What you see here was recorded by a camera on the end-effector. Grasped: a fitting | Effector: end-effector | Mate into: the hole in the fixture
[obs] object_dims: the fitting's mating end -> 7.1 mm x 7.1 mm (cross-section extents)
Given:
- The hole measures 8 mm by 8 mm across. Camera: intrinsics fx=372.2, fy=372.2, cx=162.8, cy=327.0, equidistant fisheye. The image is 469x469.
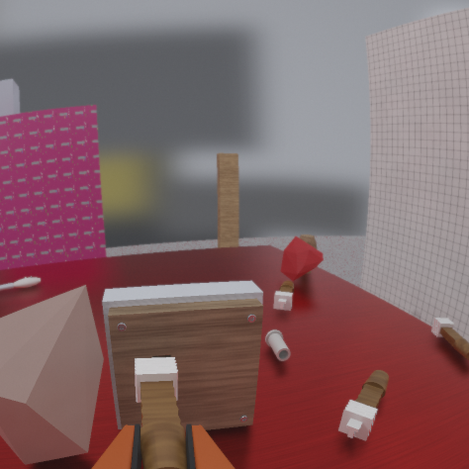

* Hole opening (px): (162,363)
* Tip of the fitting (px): (154,364)
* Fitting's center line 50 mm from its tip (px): (162,439)
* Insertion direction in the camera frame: [-0.07, -0.40, 0.91]
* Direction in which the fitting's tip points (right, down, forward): [-0.07, -0.40, 0.91]
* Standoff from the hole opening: 6.0 mm
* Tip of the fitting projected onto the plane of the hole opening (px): (153,358)
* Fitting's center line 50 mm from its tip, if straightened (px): (162,439)

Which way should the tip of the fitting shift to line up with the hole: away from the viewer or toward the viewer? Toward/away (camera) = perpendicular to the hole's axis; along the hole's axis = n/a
Away

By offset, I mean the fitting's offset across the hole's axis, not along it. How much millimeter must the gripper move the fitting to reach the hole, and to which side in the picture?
3.6 mm to the right

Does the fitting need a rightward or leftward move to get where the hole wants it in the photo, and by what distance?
Rightward, 3.6 mm

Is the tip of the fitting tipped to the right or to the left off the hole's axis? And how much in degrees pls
0°
